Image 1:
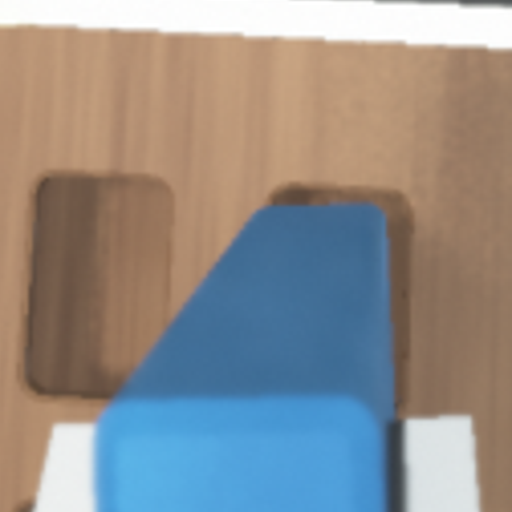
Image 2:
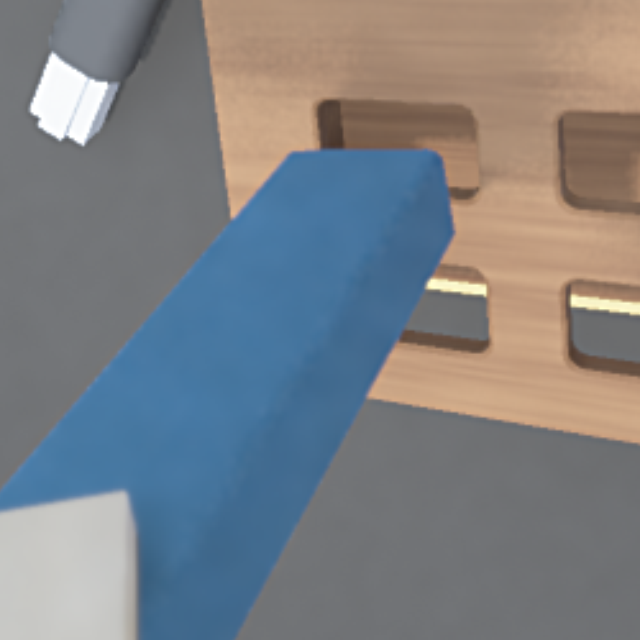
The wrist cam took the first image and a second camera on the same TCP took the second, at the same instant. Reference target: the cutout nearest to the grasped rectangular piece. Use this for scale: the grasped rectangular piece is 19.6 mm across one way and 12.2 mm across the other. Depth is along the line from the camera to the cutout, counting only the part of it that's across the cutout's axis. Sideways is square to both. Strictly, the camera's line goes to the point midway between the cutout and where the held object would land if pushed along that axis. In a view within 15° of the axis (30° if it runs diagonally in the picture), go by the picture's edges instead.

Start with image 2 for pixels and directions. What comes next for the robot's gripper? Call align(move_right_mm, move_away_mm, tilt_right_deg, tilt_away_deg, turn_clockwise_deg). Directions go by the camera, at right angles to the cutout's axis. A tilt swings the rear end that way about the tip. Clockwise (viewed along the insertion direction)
align(-0.5, -0.7, 0, 0, 5)
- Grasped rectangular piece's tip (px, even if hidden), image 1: [321, 317]
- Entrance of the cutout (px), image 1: [335, 302]
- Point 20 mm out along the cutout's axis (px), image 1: [326, 335]
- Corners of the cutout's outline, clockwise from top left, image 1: [271, 186], [408, 194], [401, 420], [261, 411]
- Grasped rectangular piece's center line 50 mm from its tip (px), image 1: [293, 432]
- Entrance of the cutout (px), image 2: [394, 150]
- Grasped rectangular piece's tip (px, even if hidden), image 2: [371, 191]
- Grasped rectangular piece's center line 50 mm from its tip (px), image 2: [205, 430]
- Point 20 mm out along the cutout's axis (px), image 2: [344, 222]
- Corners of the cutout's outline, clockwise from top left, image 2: [313, 100], [472, 108], [479, 203], [323, 189]
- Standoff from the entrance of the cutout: 10 mm
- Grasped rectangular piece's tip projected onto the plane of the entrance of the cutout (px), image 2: [395, 156]
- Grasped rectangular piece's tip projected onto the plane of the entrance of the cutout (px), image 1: [326, 301]
